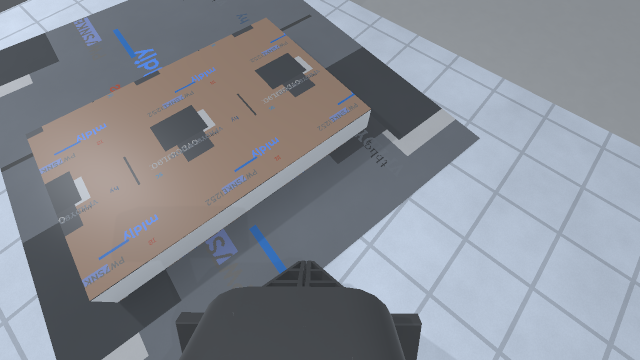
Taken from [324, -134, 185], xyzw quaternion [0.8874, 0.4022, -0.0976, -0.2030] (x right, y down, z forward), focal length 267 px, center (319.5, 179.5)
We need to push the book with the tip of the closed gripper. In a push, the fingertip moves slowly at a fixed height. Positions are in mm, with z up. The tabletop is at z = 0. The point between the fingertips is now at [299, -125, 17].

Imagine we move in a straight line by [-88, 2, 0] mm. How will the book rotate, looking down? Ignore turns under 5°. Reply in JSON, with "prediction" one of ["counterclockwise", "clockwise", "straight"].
{"prediction": "straight"}

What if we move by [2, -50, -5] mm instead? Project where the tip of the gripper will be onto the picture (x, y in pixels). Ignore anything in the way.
[241, 330]

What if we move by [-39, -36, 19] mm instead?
[209, 250]

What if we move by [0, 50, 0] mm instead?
[365, 213]
